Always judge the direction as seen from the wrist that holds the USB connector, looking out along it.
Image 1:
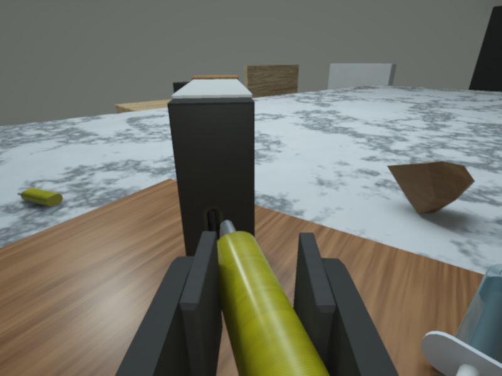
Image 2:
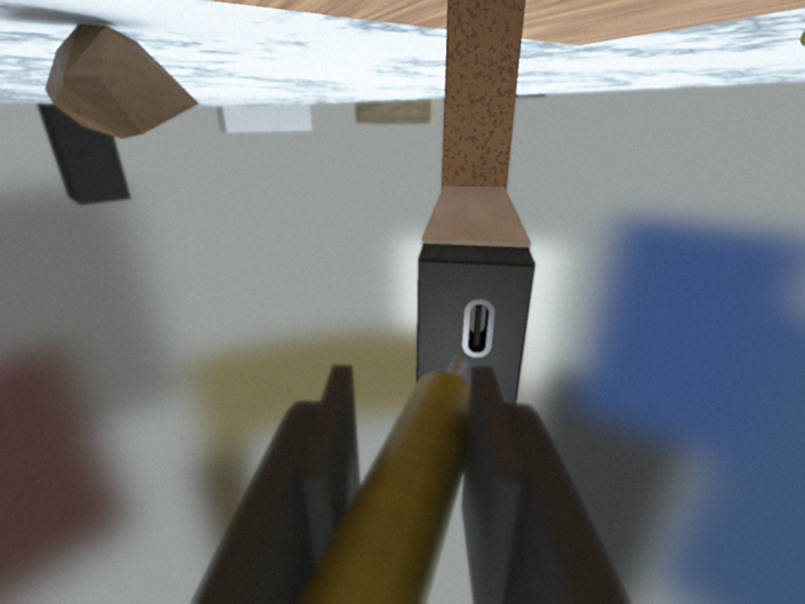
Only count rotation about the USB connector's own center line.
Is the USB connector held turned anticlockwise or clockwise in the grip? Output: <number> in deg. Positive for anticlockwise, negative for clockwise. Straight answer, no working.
-3
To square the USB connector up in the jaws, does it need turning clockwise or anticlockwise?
anticlockwise
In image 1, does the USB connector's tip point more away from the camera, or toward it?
away
